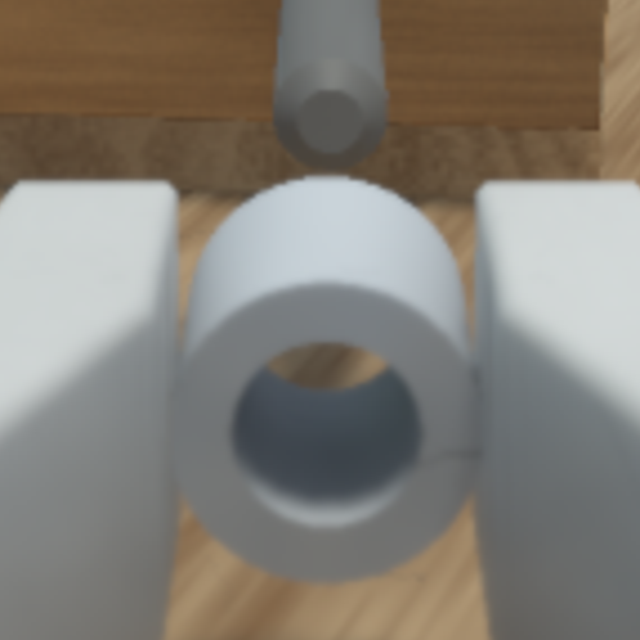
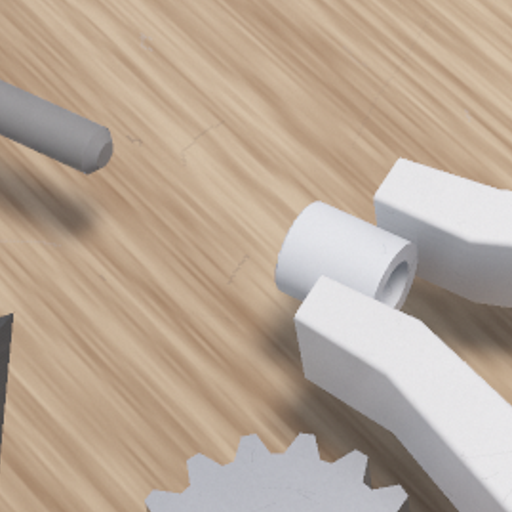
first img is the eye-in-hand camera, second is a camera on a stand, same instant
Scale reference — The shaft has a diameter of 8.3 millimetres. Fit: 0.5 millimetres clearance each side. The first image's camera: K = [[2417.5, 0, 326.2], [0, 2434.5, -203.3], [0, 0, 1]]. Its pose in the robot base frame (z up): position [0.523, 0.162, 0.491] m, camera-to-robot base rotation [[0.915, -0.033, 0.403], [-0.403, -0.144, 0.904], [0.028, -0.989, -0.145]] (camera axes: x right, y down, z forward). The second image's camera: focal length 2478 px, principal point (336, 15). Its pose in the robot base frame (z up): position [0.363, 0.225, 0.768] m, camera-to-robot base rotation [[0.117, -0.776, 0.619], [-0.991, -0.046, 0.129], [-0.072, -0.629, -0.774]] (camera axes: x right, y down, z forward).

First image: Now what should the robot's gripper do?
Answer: It's lined up and straight, so guide it straight on.
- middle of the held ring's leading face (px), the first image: (326, 310)
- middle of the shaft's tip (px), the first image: (330, 121)
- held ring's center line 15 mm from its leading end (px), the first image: (326, 416)
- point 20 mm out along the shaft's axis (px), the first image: (330, 209)
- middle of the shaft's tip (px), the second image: (105, 155)
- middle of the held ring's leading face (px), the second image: (299, 246)
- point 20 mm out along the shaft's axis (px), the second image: (208, 202)
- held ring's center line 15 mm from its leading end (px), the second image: (381, 283)
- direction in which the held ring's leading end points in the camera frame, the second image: [-0.86, -0.35, 0.37]
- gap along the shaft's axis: 37.3 mm
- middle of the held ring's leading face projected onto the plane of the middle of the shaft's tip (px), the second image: (104, 156)
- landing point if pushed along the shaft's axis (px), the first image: (326, 123)
